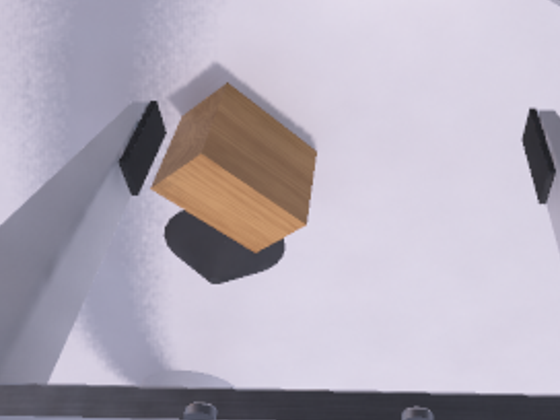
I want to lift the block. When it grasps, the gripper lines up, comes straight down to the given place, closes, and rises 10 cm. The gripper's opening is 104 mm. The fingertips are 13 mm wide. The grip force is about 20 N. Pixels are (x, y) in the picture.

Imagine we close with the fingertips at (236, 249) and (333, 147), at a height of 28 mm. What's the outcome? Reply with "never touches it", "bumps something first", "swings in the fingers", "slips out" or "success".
success
